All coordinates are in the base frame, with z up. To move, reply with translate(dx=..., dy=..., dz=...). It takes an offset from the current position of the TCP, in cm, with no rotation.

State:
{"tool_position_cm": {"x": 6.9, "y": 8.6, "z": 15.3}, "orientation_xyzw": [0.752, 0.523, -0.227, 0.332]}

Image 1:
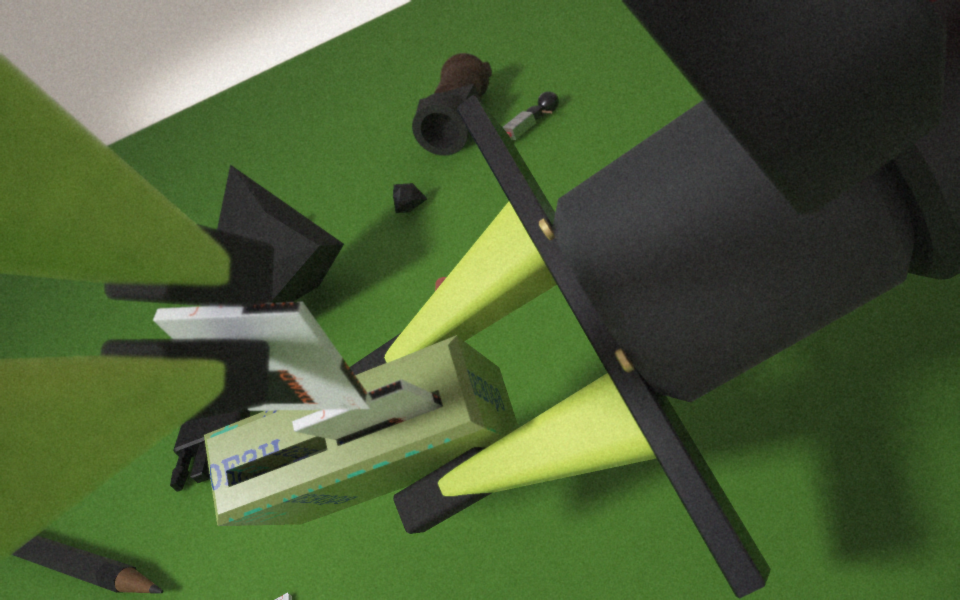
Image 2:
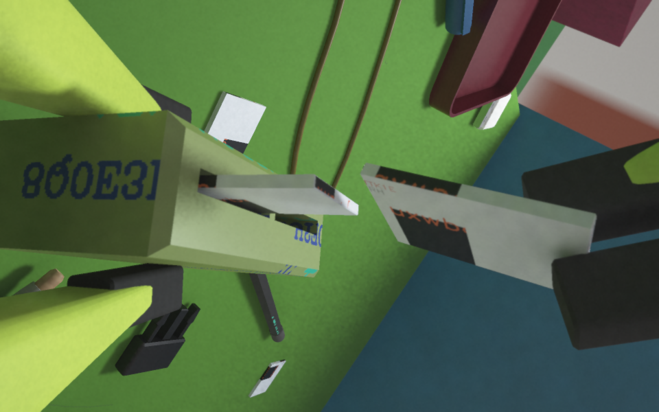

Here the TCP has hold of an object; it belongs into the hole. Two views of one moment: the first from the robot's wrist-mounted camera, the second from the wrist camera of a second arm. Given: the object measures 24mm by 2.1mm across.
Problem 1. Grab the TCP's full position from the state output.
{"x": 6.9, "y": 8.6, "z": 15.3}
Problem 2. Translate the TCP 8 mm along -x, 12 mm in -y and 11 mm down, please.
translate(dx=-0.8, dy=-1.2, dz=-1.1)
